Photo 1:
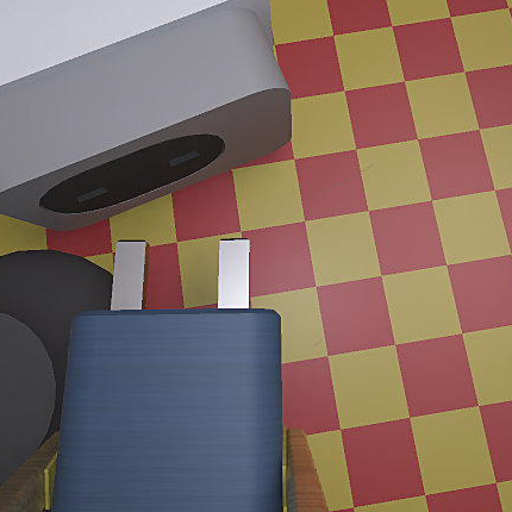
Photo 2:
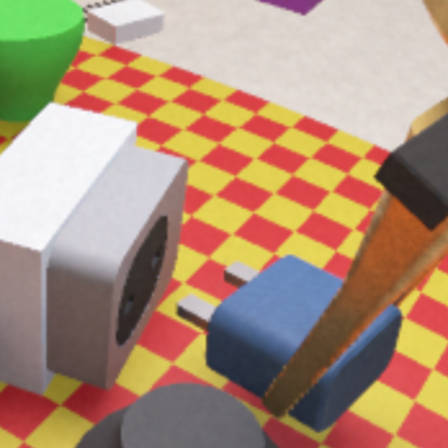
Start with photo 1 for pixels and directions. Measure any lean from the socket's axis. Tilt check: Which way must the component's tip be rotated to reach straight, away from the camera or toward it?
The tip must be rotated 2.7° toward the camera.

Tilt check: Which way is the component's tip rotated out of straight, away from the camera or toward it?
The tip is rotated 2.7° away from the camera.

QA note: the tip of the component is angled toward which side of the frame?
Right

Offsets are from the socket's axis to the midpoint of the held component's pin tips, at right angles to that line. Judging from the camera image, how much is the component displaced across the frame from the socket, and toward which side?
4.9 mm toward the right

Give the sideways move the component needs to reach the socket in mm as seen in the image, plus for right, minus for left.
-4.9 mm
